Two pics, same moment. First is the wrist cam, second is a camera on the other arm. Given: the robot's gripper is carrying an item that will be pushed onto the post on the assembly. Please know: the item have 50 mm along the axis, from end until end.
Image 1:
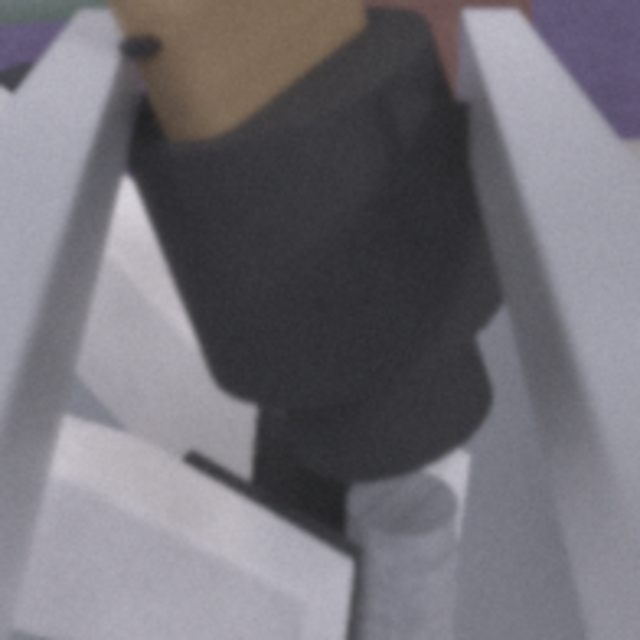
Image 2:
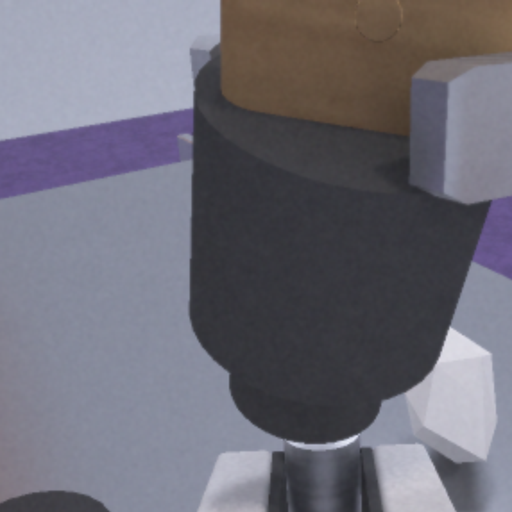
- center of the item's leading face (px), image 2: (306, 389)
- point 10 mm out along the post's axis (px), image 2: (318, 359)
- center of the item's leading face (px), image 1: (396, 420)
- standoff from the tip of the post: 7 mm
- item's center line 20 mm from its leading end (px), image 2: (330, 251)

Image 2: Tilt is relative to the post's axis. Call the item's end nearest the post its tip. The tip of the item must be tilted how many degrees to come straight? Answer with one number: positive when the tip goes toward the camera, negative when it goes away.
+16°
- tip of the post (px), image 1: (402, 500)
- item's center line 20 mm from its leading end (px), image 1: (327, 229)

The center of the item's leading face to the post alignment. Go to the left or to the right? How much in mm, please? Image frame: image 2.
2 mm right

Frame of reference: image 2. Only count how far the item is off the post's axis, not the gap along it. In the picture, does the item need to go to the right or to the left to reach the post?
It needs to go to the right.
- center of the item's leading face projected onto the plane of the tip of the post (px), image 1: (394, 484)
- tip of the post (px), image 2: (321, 429)

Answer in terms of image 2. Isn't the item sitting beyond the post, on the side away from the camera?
No

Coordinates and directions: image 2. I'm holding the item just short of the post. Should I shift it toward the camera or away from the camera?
I should shift it away from the camera.
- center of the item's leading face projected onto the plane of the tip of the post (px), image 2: (309, 437)
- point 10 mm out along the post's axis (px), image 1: (405, 405)
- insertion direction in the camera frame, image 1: [0.00, 0.95, 0.32]

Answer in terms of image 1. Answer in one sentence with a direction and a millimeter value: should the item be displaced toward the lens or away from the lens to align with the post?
It should be displaced 2 mm toward the lens.

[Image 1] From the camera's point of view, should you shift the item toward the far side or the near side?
The near side
